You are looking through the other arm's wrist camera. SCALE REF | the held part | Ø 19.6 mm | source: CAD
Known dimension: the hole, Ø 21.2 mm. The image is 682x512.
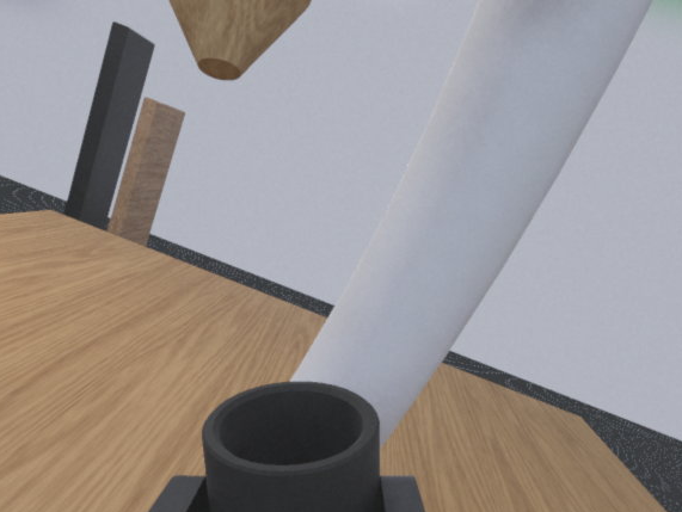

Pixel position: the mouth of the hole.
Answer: (291, 418)

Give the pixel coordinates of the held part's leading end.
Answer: (219, 69)

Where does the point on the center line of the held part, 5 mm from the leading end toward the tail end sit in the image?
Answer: (225, 30)

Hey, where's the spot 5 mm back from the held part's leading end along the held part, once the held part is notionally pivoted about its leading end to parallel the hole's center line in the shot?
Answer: (215, 23)

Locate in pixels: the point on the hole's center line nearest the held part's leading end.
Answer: (271, 70)

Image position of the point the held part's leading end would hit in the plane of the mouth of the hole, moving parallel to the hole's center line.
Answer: (248, 427)

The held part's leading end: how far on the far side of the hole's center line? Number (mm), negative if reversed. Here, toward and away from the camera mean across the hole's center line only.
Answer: -1

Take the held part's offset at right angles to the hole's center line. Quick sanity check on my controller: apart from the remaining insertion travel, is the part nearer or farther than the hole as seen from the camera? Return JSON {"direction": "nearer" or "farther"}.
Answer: {"direction": "nearer"}

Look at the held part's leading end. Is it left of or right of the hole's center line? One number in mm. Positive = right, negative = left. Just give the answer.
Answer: -6

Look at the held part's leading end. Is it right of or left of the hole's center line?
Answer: Left

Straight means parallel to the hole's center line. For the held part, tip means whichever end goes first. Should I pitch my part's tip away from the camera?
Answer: Yes.

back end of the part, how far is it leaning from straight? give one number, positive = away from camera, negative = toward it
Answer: +19°
